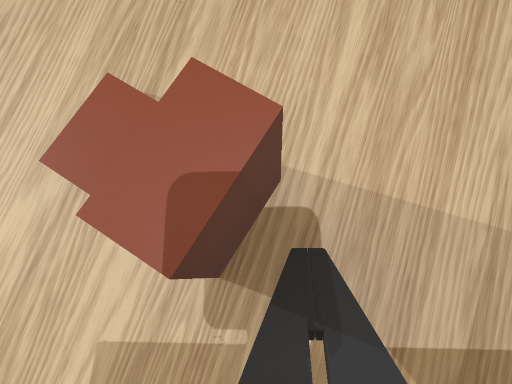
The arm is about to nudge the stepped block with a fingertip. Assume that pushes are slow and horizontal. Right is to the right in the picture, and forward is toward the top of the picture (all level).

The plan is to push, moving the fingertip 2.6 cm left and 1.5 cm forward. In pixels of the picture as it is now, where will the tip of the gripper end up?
(231, 210)

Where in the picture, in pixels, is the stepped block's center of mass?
(184, 180)

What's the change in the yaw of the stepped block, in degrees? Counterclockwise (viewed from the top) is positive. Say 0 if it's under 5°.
0

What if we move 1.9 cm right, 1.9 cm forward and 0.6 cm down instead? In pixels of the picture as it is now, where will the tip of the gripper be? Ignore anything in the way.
(357, 200)

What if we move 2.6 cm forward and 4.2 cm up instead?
(318, 128)
